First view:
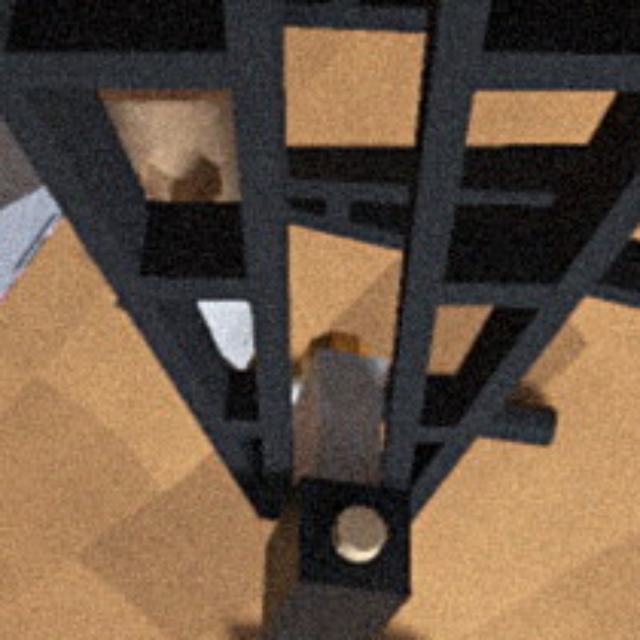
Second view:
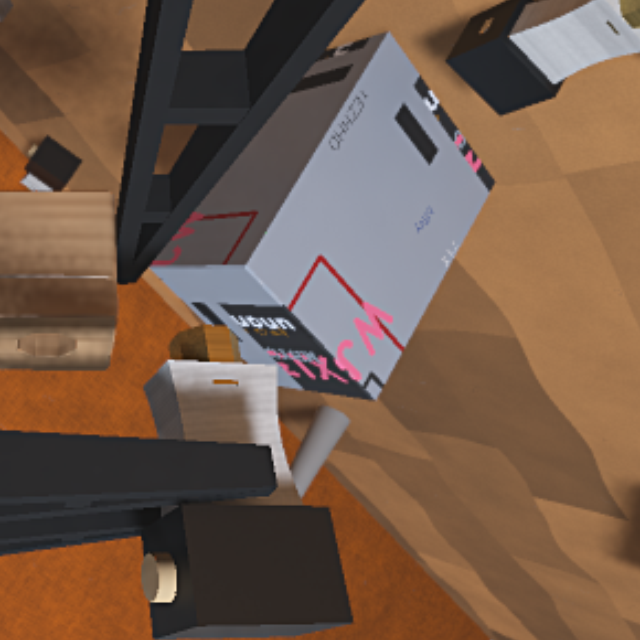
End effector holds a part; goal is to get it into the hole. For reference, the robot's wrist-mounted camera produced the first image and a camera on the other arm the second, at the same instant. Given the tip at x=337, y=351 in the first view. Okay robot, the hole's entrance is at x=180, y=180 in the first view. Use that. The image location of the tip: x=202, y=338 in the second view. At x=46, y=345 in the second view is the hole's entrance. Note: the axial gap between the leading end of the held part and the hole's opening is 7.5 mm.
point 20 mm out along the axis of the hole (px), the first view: x=164, y=303
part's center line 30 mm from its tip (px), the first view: x=333, y=547
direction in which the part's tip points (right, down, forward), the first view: [0.05, -0.92, 0.39]
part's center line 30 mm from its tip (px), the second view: x=236, y=550
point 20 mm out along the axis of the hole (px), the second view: x=45, y=459
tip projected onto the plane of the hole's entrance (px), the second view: x=199, y=291
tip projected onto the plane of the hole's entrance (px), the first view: x=339, y=308

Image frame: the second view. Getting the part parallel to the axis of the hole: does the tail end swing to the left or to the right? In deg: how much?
left, 4.6°

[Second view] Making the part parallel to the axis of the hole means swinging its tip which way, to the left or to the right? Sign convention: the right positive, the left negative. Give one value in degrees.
4.6

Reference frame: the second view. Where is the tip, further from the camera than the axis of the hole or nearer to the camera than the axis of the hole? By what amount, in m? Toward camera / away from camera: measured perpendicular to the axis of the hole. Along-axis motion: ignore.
nearer, 0.0182 m

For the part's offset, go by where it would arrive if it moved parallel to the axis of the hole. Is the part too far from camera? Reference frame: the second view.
No

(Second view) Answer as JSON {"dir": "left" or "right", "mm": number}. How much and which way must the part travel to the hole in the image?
{"dir": "left", "mm": 23.9}

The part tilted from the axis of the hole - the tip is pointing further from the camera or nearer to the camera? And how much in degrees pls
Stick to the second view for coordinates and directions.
further, 0.7°

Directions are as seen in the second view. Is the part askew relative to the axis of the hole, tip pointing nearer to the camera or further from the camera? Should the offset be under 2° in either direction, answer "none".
none

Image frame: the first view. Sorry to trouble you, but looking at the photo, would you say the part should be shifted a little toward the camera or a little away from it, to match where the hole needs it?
toward

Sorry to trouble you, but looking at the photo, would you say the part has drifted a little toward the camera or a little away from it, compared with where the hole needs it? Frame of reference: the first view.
away
